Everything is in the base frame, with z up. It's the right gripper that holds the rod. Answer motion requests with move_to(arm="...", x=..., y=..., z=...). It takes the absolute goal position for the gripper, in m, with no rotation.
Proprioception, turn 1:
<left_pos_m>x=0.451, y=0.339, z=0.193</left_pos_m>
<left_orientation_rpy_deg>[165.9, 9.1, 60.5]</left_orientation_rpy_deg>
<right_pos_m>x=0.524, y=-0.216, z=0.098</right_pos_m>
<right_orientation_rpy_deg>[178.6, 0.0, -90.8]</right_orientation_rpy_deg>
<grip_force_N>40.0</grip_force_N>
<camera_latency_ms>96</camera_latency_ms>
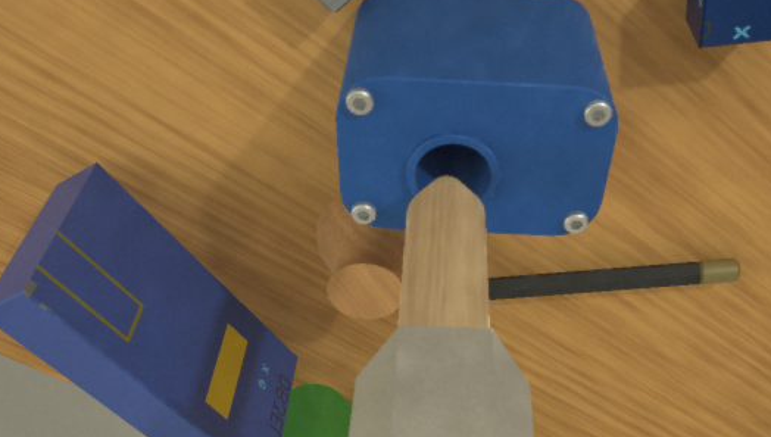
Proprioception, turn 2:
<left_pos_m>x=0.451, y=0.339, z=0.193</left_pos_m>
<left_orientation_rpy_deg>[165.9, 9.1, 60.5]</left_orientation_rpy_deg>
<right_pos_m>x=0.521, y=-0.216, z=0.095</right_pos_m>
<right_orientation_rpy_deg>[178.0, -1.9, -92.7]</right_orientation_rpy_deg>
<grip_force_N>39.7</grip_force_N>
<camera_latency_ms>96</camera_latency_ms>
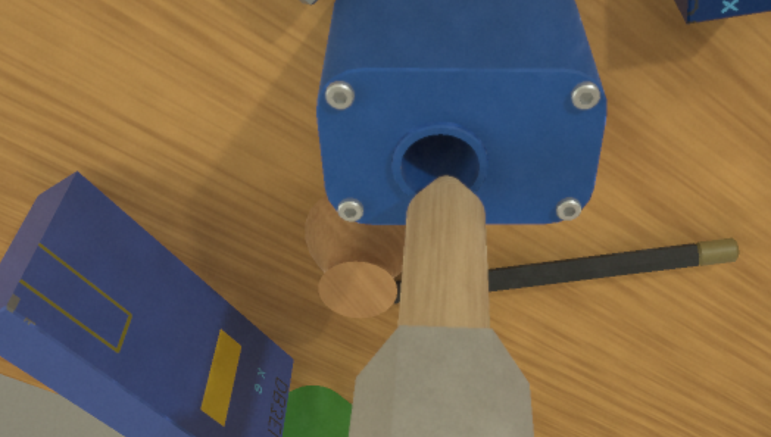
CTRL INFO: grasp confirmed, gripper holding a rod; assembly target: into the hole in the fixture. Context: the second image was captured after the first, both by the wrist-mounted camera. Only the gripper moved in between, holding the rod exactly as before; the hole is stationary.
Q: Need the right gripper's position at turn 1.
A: x=0.524, y=-0.216, z=0.098
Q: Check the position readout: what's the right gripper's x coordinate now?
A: 0.521
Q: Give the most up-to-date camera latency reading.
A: 96 ms
